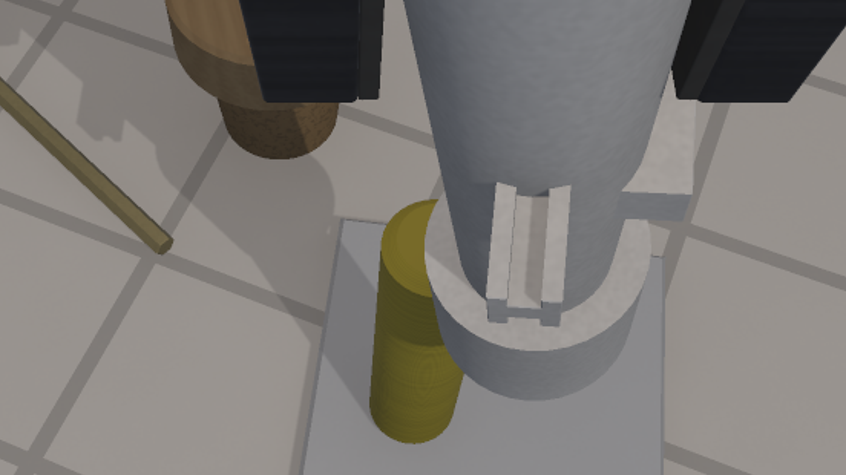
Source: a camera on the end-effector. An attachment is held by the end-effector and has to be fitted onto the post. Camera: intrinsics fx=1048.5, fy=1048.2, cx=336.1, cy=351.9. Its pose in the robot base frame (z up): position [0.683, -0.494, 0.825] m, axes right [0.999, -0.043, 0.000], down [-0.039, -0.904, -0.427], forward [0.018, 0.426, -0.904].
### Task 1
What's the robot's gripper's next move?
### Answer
Tilt the attachment's tail end 7.0° to the right and 9.6° further from the camera, pivoting on its leading end. Move the attachment 13.5 mm to the left and 8.1 mm further from the camera. Then guide it straight on.
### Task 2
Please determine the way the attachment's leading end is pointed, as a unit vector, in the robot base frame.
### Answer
[0.17, 0.12, -0.98]
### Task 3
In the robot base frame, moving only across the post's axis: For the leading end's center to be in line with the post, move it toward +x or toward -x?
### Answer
-x
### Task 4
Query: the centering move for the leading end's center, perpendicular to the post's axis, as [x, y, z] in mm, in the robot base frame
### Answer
[-10.2, 11.9, 0.0]
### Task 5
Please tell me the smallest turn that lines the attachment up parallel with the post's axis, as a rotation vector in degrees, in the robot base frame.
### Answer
[-7, 10, 0]
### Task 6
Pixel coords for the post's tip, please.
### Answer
[439, 239]
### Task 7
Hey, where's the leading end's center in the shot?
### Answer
[533, 309]
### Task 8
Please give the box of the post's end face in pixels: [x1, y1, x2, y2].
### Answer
[397, 203, 482, 276]
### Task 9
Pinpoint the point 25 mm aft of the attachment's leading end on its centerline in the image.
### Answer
[536, 223]
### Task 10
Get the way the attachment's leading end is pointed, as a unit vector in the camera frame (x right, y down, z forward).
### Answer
[0.16, 0.30, 0.94]
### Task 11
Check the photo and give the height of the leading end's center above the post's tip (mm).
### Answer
2.5 mm
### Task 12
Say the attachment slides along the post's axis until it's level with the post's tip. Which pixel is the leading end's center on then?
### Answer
[529, 318]
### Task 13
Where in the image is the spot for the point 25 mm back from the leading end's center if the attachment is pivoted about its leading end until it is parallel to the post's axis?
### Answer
[575, 194]
